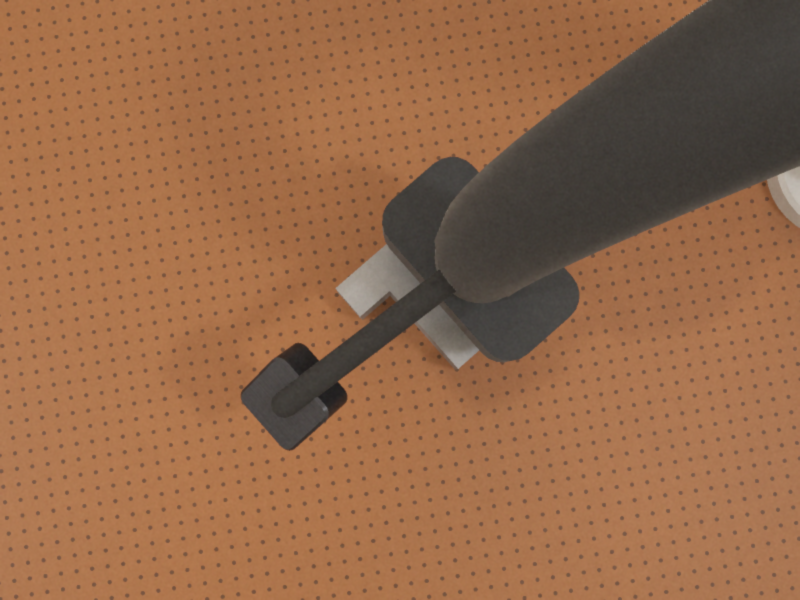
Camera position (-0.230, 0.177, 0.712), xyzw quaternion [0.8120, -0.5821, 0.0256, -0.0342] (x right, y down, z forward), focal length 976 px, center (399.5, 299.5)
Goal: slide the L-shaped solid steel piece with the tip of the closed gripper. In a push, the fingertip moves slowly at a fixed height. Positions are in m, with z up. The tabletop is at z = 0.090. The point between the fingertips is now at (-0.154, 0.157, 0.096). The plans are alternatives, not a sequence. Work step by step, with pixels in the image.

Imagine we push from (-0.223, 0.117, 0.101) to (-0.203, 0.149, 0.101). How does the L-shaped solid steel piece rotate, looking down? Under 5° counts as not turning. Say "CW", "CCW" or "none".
Center of mass: (411, 302)
Path: (492, 402) to (454, 356)
The line of the push goes through the center of mass.
That leaves almost no lever to turn it.
Answer: none

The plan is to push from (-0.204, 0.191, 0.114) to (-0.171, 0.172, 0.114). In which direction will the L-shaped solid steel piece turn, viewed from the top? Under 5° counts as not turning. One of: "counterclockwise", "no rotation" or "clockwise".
Center of mass: (411, 302)
Path: (389, 335) to (436, 294)
Looking along the push, its line passes 0.007 m right of the center of mass.
Pushing on the right turns it counterclockwise.
Answer: counterclockwise
